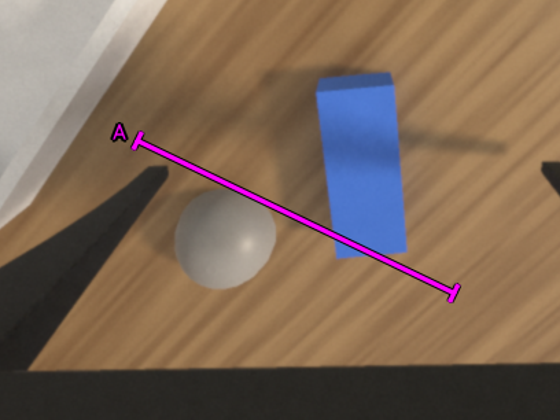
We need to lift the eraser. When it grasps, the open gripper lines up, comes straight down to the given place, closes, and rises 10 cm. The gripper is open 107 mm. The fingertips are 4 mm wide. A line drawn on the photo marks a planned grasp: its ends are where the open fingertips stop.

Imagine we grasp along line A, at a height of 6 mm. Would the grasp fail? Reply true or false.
true
